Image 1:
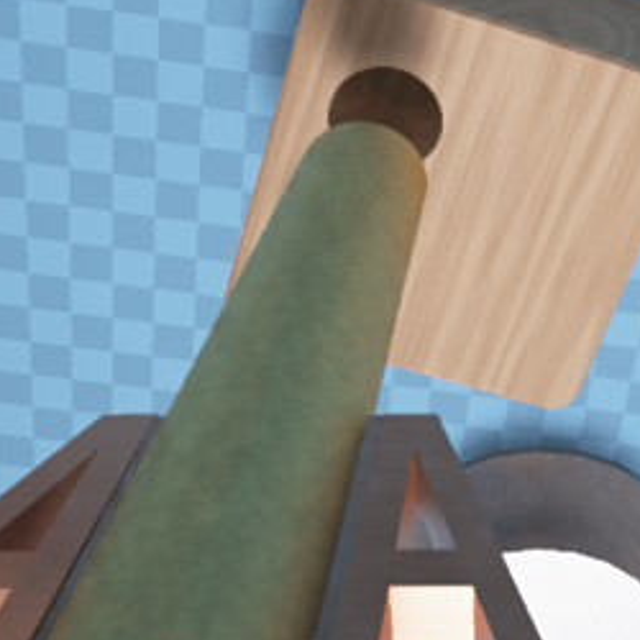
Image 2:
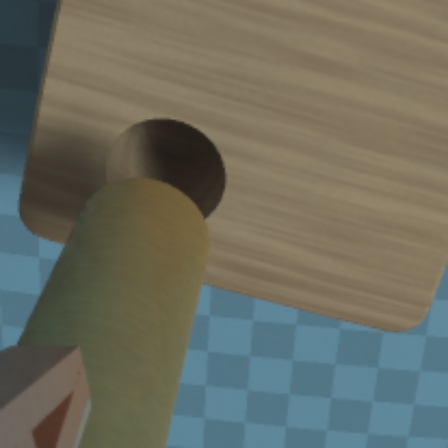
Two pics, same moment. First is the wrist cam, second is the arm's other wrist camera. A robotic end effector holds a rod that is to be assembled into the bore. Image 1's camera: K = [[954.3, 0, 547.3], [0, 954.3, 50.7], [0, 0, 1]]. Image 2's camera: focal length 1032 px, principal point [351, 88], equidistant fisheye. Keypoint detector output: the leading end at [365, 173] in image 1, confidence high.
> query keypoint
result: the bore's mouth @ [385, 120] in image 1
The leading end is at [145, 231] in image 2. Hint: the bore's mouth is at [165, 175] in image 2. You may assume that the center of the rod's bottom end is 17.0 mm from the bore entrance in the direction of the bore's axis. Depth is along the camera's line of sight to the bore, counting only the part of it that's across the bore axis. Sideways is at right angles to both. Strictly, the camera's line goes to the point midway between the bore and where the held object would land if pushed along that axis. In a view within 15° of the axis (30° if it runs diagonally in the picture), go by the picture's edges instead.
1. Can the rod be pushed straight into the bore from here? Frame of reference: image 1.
Yes. It's lined up and straight, so push it straight in.
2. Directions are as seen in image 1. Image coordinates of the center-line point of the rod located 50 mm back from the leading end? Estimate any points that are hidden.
[263, 450]
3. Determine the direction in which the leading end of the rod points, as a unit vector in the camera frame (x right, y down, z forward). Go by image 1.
[-0.01, -0.34, 0.94]
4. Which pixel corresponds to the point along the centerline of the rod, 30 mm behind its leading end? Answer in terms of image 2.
[97, 369]
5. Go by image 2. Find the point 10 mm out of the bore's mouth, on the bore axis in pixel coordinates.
[153, 207]
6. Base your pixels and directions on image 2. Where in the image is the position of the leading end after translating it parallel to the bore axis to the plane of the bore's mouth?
[166, 175]
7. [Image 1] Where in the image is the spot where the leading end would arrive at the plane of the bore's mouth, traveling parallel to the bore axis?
[385, 121]
